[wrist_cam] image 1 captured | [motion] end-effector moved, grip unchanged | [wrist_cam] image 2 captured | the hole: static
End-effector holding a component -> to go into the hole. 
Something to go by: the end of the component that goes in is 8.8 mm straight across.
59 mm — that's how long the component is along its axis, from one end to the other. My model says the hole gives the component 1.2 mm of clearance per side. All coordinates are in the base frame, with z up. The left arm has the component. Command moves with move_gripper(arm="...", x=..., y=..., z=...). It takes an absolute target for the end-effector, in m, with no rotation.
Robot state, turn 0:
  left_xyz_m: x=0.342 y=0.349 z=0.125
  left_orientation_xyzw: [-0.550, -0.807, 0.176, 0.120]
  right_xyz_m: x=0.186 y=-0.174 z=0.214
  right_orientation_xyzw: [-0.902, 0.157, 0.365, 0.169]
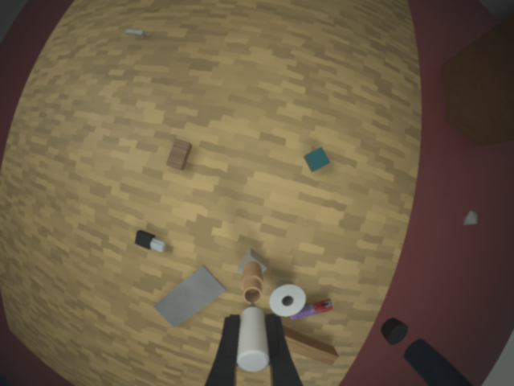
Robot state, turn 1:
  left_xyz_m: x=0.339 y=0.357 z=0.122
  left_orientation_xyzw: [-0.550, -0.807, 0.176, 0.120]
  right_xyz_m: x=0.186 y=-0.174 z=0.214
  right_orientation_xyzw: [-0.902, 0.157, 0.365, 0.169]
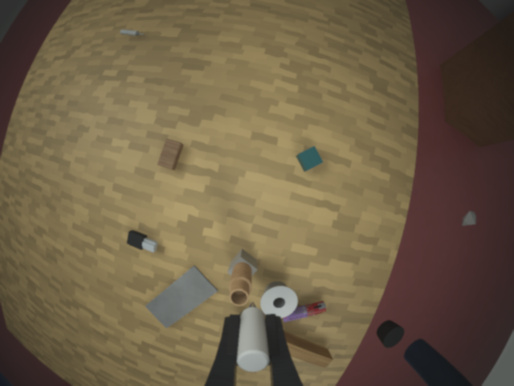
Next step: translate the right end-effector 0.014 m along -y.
move_gripper(arm="right", x=0.186, y=-0.188, z=0.214)
